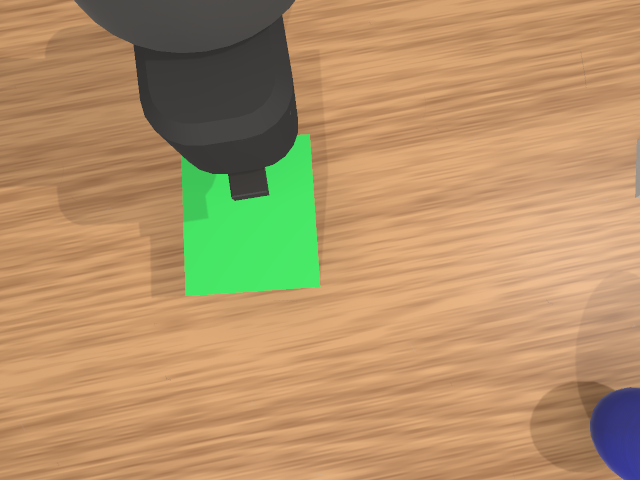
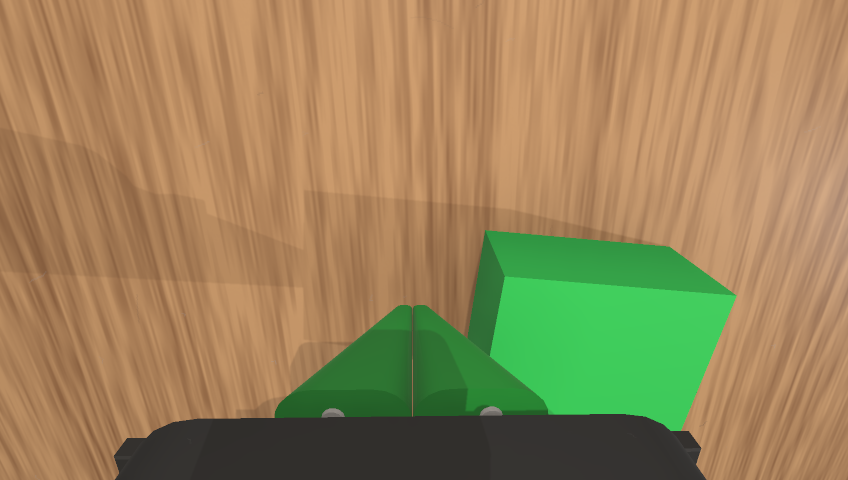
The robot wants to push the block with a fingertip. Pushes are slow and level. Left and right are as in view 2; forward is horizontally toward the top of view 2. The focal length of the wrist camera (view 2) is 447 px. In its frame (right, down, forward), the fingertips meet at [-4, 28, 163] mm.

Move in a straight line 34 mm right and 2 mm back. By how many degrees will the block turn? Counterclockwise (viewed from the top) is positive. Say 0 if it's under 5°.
0

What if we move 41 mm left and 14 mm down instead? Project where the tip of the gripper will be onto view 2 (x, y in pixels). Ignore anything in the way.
[308, 300]

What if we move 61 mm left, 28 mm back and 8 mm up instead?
[248, 397]
